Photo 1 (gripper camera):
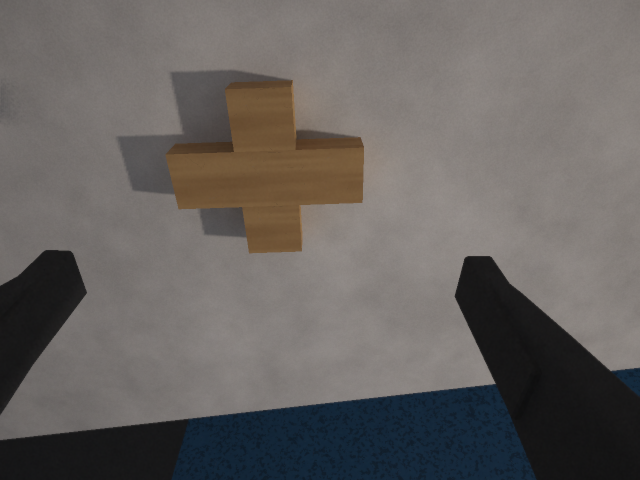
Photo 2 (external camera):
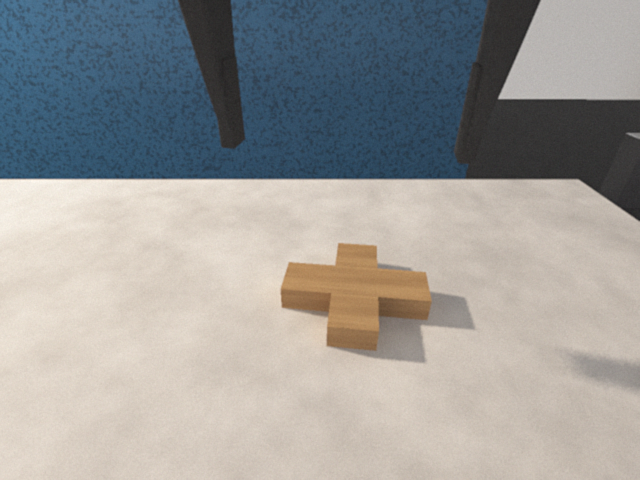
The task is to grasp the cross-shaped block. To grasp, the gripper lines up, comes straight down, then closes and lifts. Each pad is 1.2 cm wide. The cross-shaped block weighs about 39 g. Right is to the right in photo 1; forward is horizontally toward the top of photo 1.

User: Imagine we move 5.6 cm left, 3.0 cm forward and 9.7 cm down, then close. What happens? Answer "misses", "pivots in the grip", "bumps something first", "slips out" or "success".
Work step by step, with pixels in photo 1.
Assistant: Open fingertips: [39, 88] and [279, 94]
Their height above the table: 0.6 cm
Way in: a finger hits the cross-shaped block at [291, 86].
Answer: bumps something first

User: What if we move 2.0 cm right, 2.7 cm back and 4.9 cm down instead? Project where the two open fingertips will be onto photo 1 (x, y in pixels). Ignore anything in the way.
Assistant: [206, 255] and [458, 258]

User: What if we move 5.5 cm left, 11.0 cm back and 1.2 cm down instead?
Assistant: [45, 459] and [284, 458]

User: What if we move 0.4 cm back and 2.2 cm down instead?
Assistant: [117, 243] and [436, 247]

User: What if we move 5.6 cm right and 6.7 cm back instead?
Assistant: [292, 418] and [575, 419]

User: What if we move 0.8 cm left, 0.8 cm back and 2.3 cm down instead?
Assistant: [99, 251] and [411, 255]

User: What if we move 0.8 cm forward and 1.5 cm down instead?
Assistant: [97, 221] and [448, 227]

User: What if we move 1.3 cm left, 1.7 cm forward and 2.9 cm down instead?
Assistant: [66, 174] and [399, 181]
